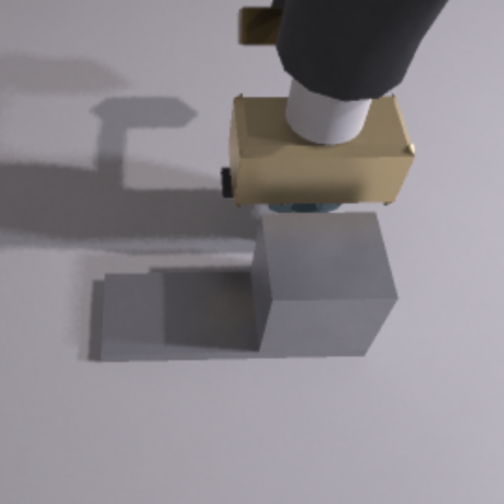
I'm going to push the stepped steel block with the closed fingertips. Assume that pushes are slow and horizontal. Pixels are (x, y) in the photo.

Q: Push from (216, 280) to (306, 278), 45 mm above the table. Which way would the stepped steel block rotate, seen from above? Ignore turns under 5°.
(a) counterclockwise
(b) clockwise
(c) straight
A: c

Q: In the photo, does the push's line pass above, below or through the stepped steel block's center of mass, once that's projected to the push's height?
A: Through it

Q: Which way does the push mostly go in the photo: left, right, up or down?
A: right
